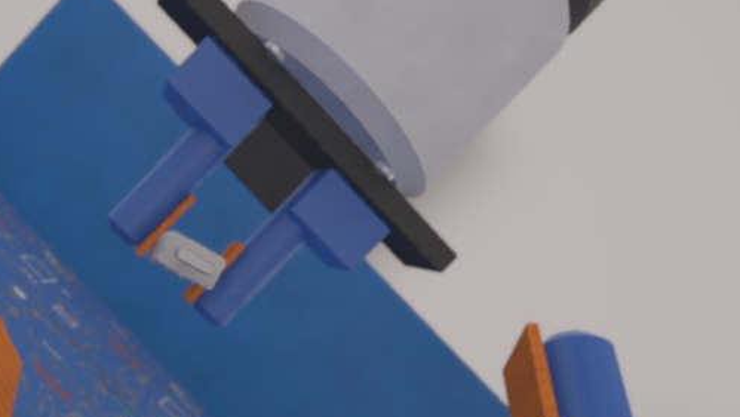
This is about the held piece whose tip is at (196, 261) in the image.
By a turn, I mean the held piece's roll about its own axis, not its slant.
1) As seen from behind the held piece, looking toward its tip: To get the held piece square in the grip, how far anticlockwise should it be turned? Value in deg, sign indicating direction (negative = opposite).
15
